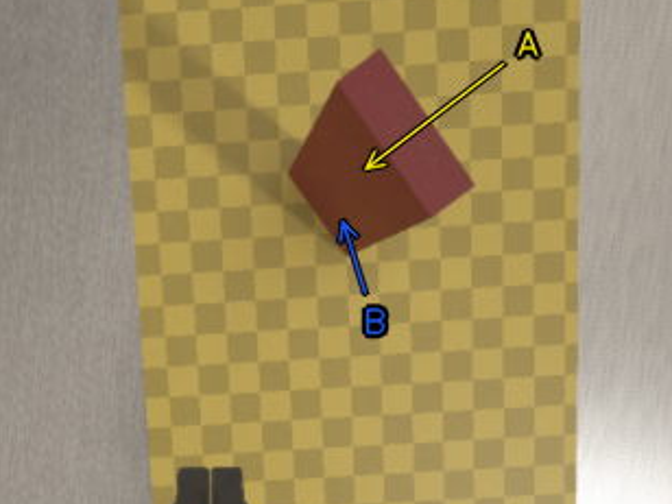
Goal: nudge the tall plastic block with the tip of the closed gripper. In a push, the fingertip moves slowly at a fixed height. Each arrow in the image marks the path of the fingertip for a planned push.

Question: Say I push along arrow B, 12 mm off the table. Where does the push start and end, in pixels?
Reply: From (365, 293) to (343, 222)

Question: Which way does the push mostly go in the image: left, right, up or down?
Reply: up

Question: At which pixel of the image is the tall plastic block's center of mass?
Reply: (359, 178)

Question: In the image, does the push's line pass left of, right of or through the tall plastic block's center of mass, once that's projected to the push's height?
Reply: Through it

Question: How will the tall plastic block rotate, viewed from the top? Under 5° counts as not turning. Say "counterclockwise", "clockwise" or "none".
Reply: none
